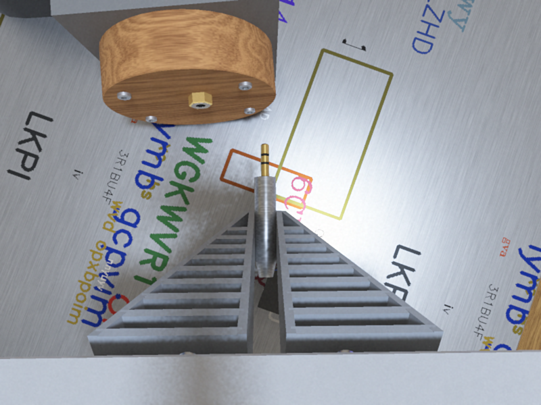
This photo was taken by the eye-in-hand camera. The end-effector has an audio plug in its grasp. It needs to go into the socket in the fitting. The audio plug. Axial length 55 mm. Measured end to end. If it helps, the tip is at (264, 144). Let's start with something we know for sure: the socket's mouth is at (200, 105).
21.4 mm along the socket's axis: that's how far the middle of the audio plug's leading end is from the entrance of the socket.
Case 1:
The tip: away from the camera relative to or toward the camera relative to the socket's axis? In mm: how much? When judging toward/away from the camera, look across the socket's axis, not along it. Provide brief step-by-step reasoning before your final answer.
Tip at (264, 144), socket at (200, 105)
Gap along the axis ≈ 21.4 mm
Pushed straight in, it lands at (260, 93)
Its miss has a component of 8.6 px toward the camera
Scale that way ≈ 0.76 px/mm
Offset = 8.6 / 0.76 = 11.3 mm
Answer: Toward, 11.3 mm
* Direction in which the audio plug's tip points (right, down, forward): [-0.01, -1.00, 0.05]
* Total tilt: 4°
